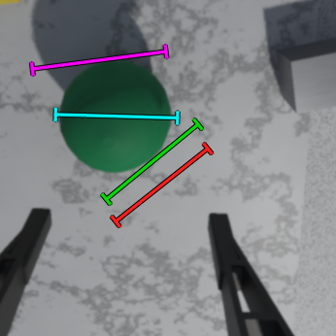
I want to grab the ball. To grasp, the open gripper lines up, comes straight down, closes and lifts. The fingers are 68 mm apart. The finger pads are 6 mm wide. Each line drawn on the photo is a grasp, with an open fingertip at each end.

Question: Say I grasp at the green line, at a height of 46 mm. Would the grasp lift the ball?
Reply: No
